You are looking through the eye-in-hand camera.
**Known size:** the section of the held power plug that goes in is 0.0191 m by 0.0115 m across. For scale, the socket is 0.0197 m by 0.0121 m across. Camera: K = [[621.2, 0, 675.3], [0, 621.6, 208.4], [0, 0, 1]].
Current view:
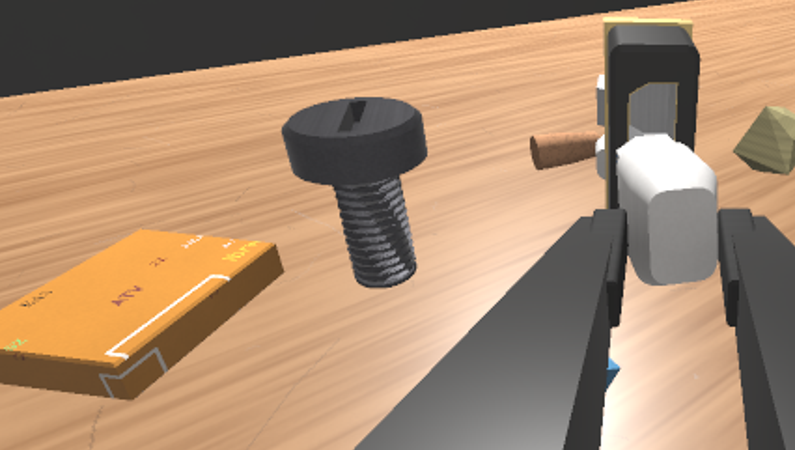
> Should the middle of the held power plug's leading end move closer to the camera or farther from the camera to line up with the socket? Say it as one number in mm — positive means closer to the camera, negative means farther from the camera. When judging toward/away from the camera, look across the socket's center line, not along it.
+2.3
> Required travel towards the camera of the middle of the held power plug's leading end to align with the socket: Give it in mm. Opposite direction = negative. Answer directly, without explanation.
+2.3
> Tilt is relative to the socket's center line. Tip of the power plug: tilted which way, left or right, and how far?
8° to the left
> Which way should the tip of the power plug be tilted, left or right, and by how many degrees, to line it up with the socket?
Right, 8 degrees
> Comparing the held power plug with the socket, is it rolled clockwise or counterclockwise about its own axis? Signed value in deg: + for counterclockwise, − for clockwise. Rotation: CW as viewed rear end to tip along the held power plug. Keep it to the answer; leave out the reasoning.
+3
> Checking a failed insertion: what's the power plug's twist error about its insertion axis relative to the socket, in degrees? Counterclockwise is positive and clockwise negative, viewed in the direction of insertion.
3°
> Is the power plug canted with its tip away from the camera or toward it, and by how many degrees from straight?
Tip away from the camera, 9°
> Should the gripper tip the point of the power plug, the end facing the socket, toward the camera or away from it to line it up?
Toward the camera
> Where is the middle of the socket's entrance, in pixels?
[652, 120]
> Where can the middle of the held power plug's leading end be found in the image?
[643, 177]
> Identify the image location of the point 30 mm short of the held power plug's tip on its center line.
[671, 219]
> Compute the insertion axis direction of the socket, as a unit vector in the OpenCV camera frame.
[-0.12, -0.48, 0.87]
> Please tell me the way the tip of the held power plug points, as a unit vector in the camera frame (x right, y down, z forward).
[-0.22, -0.31, 0.92]
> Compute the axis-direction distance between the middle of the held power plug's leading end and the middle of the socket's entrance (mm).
27.3 mm
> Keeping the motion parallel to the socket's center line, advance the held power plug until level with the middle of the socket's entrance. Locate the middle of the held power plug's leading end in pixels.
[635, 132]
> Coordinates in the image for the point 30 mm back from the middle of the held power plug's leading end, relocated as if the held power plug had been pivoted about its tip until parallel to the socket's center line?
[654, 247]
